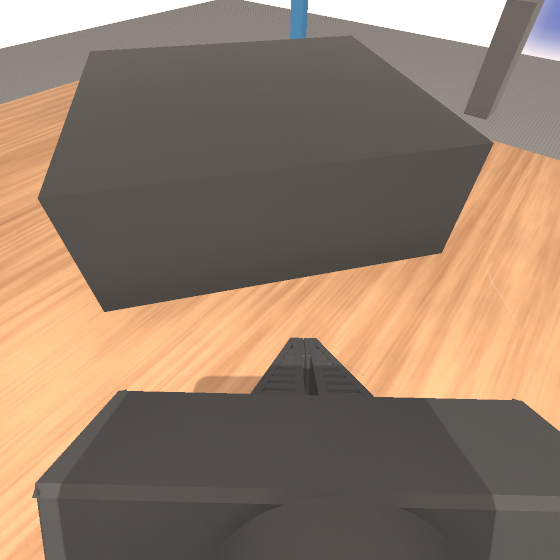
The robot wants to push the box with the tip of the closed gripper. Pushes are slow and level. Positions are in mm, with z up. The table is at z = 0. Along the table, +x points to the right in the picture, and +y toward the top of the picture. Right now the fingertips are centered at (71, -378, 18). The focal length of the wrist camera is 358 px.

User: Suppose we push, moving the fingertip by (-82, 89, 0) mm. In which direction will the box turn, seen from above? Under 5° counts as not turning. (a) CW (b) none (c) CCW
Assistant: a

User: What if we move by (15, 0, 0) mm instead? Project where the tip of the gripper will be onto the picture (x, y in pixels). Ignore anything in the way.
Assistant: (335, 356)
